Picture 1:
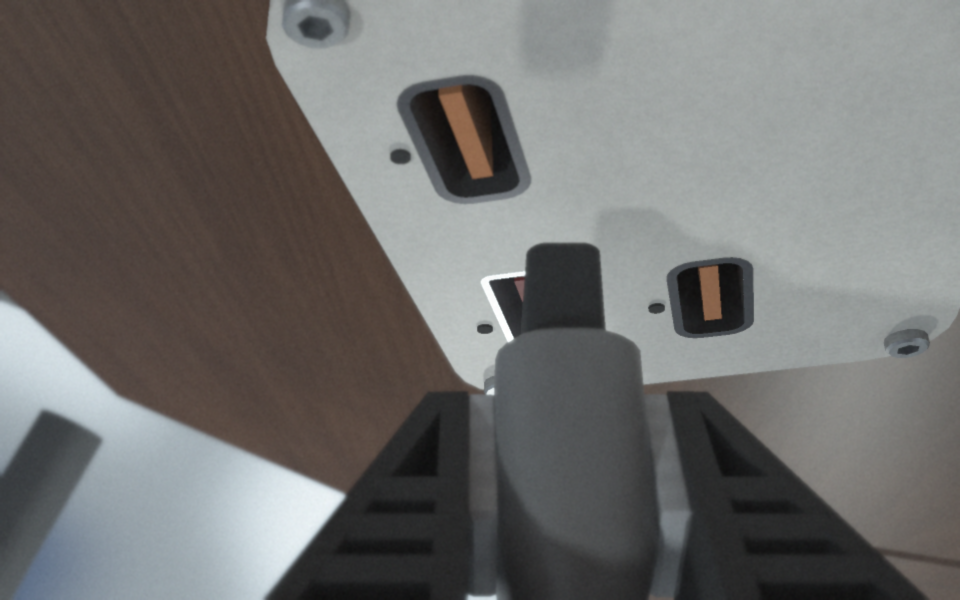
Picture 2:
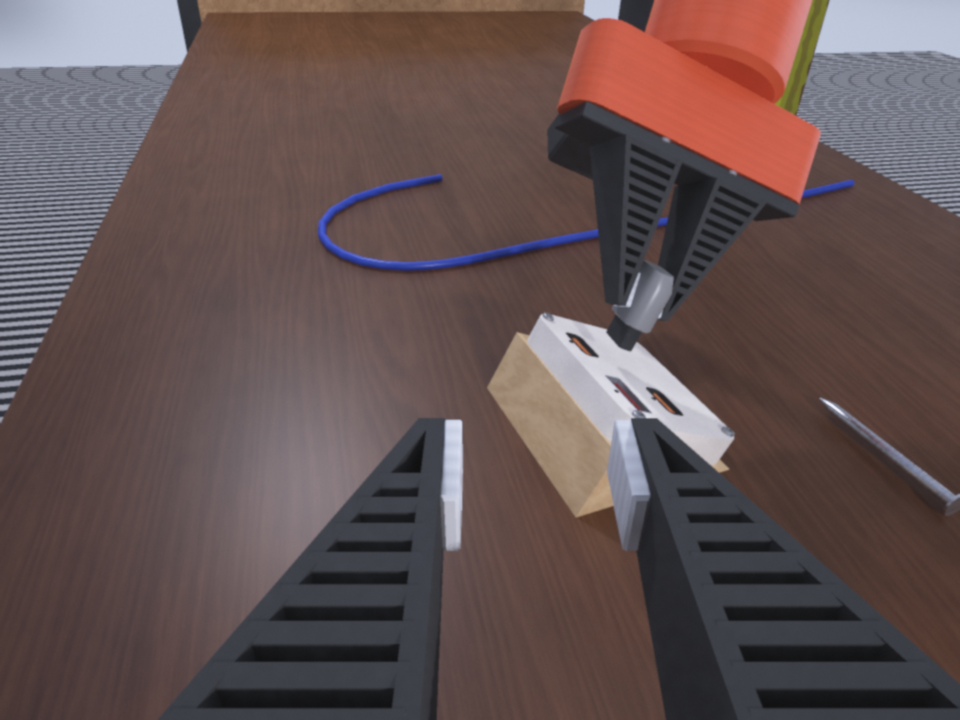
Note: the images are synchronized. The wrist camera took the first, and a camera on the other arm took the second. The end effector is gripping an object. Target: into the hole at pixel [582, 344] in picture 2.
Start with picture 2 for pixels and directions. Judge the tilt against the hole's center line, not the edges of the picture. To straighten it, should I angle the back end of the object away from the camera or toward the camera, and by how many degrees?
Toward the camera, 2 degrees
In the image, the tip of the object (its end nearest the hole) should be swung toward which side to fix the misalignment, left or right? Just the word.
left
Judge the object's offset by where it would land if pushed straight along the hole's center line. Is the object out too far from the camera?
No
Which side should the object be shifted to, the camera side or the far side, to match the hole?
The far side, 4 mm.
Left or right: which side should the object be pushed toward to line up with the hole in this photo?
left
